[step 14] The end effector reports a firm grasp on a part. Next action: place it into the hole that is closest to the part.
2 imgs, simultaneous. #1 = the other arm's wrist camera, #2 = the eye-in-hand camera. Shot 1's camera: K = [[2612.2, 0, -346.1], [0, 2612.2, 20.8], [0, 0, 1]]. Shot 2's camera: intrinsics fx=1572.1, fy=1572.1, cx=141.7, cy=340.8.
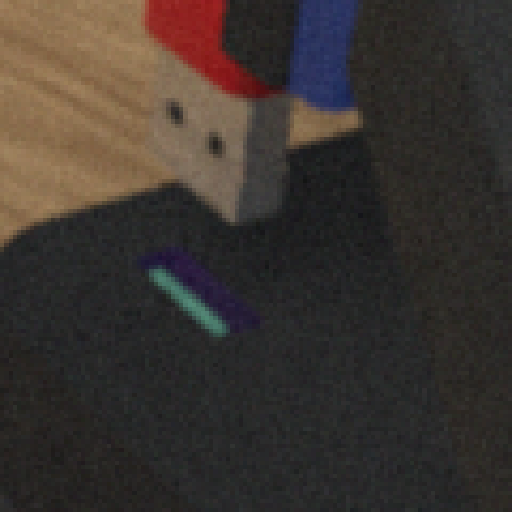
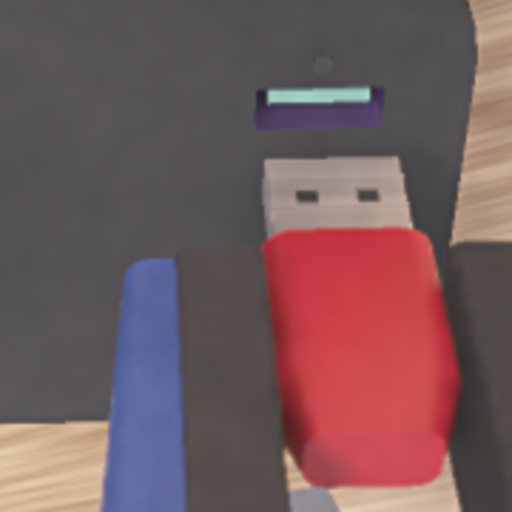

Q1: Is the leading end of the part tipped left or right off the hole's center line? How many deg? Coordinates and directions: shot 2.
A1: 0°
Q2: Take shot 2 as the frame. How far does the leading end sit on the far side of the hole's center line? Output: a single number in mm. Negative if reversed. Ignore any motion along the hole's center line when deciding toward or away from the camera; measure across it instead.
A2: 0
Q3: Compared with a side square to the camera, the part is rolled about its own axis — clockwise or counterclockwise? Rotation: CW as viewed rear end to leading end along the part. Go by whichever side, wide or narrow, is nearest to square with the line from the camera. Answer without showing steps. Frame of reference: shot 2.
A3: Clockwise
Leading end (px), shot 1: [211, 182]
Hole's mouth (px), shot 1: [198, 290]
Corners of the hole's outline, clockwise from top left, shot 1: [131, 259], [178, 245], [267, 322], [219, 338]
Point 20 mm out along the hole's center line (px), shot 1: [223, 82]
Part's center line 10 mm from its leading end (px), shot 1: [224, 75]
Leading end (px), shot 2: [330, 176]
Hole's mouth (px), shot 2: [319, 108]
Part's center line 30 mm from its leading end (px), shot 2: [366, 416]
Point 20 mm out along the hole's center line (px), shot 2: [340, 243]
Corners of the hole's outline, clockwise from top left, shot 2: [255, 89], [385, 86], [381, 127], [254, 130]
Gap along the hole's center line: 11 mm
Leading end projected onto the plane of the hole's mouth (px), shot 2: [319, 108]
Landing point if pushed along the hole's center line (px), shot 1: [198, 290]
